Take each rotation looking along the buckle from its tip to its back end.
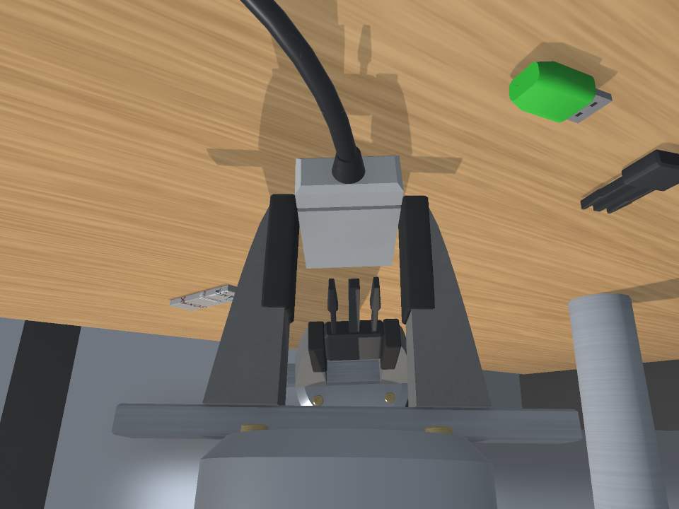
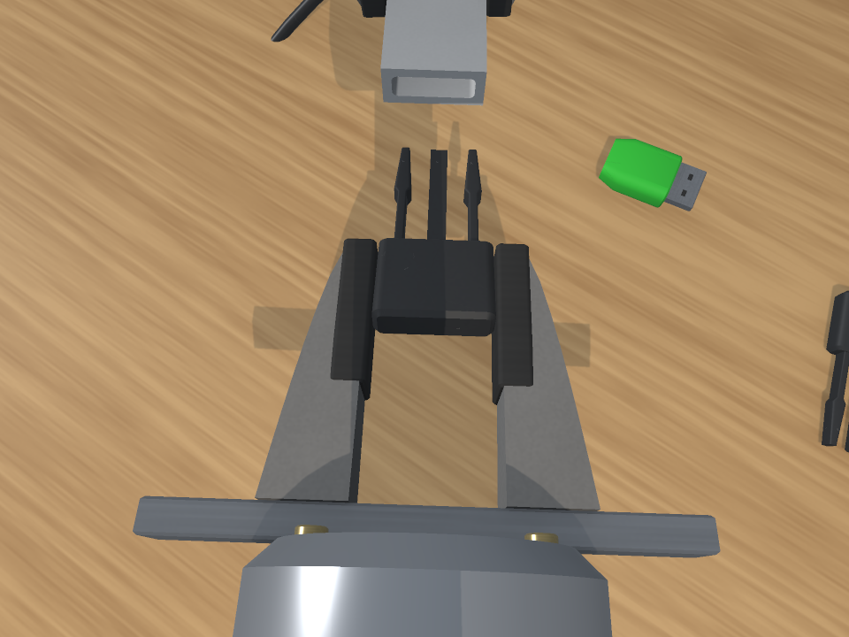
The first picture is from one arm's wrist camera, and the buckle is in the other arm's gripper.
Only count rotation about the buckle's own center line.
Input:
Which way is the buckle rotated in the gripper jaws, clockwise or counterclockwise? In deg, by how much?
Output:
0.0°
